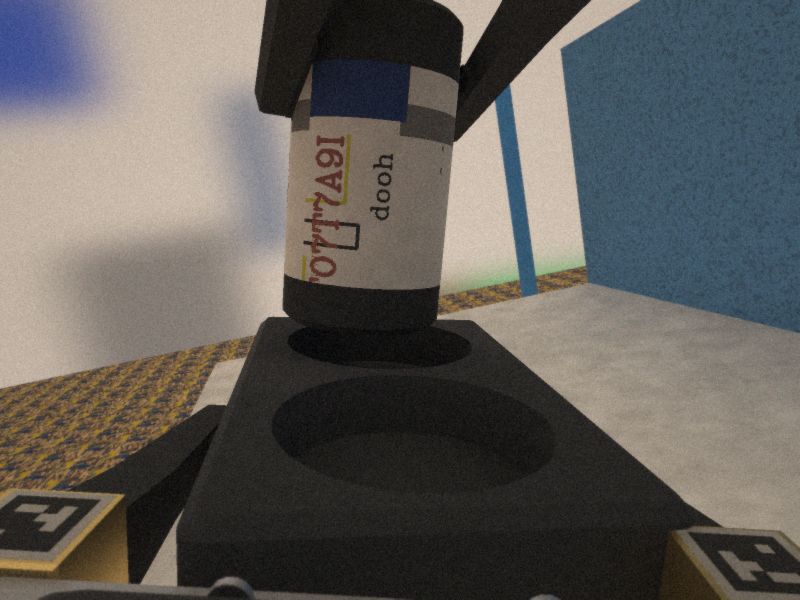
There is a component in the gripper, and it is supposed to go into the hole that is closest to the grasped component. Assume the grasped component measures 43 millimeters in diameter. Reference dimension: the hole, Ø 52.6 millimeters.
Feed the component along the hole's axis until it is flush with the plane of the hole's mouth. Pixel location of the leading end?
[359, 342]

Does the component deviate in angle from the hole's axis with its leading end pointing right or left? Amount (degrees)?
Left, 2°

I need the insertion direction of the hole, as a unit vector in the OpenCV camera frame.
[-0.05, 0.98, 0.18]

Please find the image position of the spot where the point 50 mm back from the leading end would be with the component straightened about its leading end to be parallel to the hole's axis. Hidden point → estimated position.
[366, 134]

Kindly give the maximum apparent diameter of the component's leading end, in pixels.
139 px

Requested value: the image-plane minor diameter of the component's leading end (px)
29 px

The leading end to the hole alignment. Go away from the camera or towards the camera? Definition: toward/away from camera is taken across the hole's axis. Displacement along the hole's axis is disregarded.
Away

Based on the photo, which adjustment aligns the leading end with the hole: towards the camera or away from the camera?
Away

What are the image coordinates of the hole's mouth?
[380, 340]

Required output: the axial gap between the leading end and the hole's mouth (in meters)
0.007 m

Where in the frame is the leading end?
[359, 318]

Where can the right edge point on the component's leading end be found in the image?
[428, 323]

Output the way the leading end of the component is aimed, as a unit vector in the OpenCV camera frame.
[-0.08, 0.98, 0.16]
